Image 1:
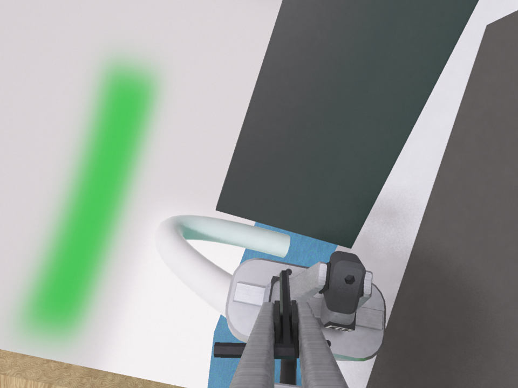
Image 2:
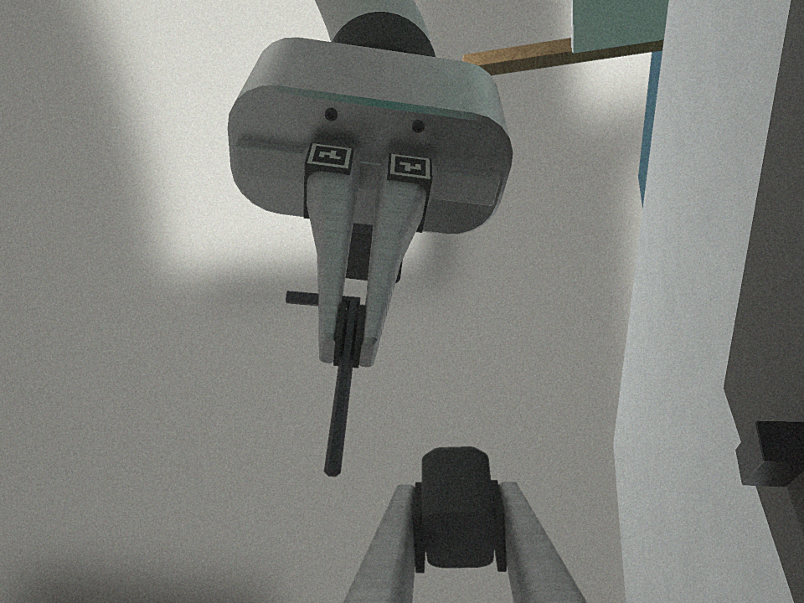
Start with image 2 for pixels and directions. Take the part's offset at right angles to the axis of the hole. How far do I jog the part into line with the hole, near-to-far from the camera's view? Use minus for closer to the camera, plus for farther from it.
-1.2 mm

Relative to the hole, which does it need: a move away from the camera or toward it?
toward

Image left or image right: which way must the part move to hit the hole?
Image right

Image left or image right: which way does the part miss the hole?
Image left
